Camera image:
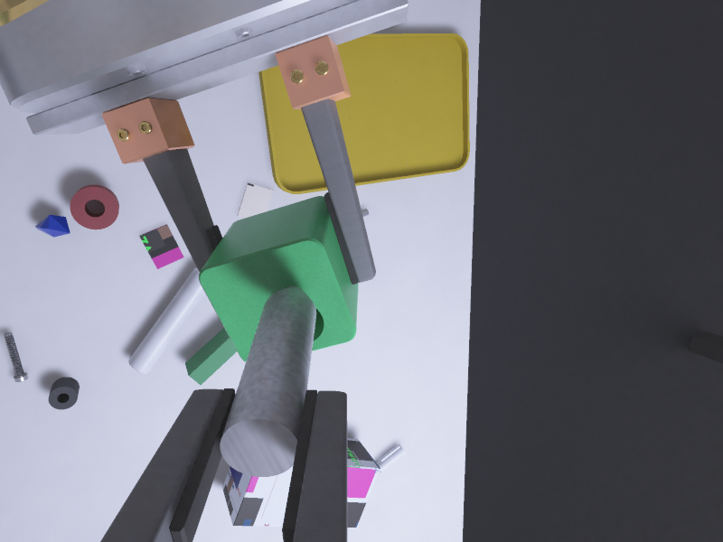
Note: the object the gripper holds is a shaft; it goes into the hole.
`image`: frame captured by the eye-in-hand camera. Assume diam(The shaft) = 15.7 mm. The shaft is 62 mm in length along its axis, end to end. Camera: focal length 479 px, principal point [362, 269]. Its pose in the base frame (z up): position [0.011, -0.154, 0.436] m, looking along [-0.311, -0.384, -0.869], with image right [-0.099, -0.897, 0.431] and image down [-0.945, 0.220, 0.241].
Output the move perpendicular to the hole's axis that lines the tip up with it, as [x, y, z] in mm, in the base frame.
[-10.4, -0.3, -1.8]
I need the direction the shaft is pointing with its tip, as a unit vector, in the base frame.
[0.13, -0.42, -0.90]
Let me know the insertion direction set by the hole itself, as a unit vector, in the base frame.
[0.16, -0.46, -0.87]
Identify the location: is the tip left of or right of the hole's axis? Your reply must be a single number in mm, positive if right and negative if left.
-3.4
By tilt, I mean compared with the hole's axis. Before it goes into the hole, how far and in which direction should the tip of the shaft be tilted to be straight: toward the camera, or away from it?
2° toward the camera
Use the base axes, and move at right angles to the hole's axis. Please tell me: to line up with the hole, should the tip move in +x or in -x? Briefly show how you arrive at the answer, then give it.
Move right ≈ 3.4 mm, along [-0.37, -0.85, 0.38]
Move away from the camera ≈ 10.0 mm, along [-0.92, 0.26, -0.30]
x: 3.4 × -0.37 + 10.0 × -0.92 = -10.5 mm
Final answer: -x
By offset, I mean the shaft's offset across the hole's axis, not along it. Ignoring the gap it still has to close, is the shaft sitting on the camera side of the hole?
Yes
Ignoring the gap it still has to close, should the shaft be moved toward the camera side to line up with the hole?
No
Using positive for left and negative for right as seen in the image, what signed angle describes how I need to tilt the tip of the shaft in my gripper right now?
-2°
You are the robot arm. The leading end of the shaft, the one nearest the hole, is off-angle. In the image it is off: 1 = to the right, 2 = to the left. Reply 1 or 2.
2
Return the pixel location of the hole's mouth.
[297, 323]
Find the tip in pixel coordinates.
[293, 297]
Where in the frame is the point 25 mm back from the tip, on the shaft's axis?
[283, 342]
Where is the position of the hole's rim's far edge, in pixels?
[292, 343]
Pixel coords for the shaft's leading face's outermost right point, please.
[306, 300]
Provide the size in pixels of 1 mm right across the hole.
3.1
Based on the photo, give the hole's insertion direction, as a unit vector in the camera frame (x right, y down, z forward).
[0.02, -0.46, 0.89]
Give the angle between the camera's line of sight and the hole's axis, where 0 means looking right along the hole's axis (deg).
35°
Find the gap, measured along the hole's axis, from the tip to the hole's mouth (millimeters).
1.1 mm
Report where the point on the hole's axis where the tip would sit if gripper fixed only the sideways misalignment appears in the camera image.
[297, 325]
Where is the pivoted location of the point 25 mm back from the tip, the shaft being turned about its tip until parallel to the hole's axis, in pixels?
[280, 345]
